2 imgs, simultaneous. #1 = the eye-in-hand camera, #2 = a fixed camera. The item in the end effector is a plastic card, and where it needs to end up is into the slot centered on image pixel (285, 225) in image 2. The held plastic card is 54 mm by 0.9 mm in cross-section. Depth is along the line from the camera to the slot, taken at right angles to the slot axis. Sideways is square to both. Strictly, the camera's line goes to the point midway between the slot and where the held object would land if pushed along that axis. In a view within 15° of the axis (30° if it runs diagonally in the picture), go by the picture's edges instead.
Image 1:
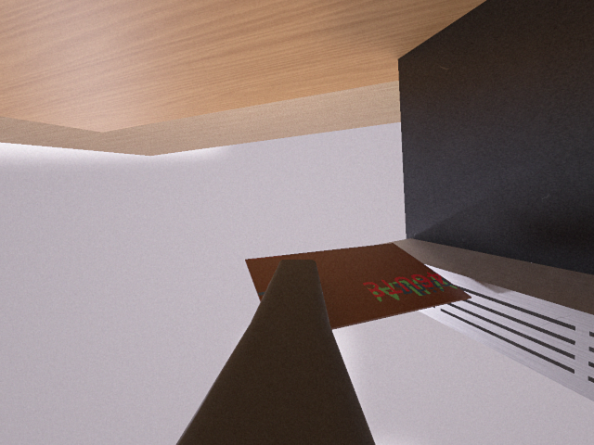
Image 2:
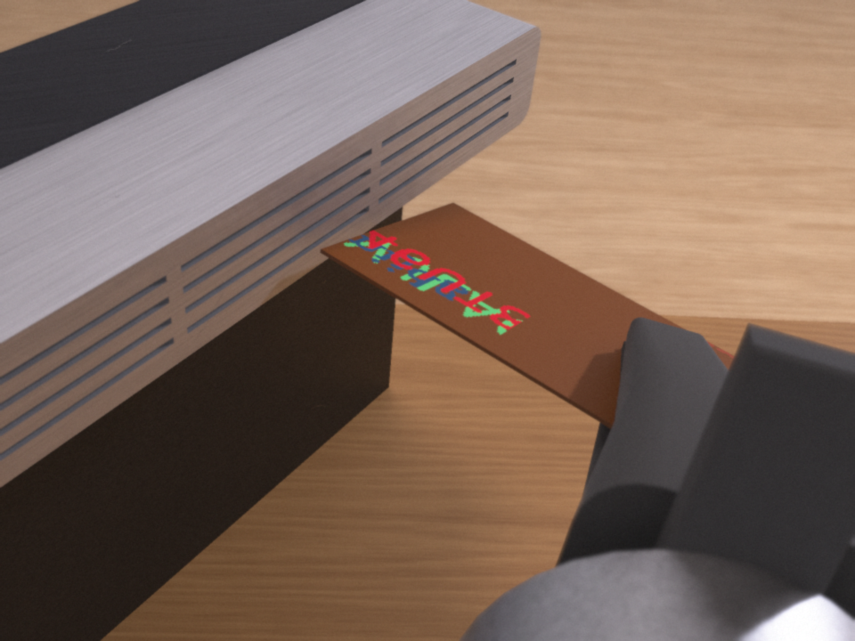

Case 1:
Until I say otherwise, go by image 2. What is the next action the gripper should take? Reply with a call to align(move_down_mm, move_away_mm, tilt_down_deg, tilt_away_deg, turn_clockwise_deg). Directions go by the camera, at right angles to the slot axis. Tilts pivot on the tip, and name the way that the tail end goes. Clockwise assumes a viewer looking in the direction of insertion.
align(10.6, -35.4, -3, -2, -16)
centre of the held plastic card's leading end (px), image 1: (426, 266)
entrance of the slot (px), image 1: (493, 322)
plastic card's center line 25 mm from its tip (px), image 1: (385, 272)
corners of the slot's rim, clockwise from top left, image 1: (441, 299), (571, 354), (571, 358), (441, 302)
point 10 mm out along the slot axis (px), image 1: (475, 329)
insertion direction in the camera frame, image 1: [0.92, -0.12, 0.36]
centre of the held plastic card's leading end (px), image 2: (392, 224)
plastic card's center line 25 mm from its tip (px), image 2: (480, 275)
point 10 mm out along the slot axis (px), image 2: (323, 245)
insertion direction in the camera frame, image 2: [-0.80, -0.44, 0.40]
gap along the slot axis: 2.4 mm
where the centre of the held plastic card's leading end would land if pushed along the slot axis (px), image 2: (383, 220)
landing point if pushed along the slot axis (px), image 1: (430, 265)
